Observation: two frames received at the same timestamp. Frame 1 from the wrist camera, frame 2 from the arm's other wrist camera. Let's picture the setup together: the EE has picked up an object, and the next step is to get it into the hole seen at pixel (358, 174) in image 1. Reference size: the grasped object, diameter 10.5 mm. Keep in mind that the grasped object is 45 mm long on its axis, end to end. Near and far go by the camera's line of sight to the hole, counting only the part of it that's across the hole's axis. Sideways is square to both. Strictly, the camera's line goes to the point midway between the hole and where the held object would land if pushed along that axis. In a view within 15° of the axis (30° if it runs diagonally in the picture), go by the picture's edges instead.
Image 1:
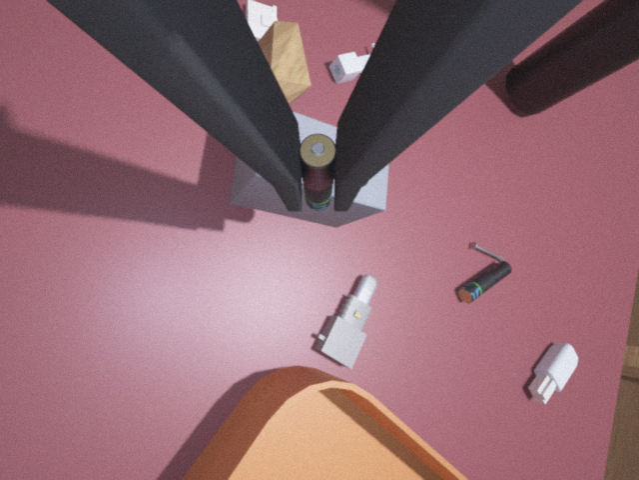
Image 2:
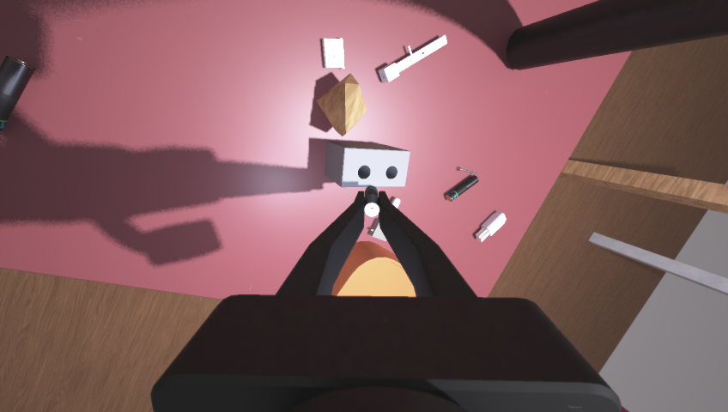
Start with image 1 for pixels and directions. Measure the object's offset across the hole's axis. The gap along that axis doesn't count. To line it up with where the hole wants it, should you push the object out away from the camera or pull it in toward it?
Push out

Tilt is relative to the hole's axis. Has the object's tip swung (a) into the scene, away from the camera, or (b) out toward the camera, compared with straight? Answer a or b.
a

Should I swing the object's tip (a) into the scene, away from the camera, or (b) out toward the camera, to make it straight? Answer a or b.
b

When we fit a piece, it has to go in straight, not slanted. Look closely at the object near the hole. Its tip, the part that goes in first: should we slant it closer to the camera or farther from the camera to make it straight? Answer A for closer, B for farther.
A

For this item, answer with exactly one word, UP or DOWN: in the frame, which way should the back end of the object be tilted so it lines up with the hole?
DOWN

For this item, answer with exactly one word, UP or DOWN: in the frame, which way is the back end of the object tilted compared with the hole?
UP
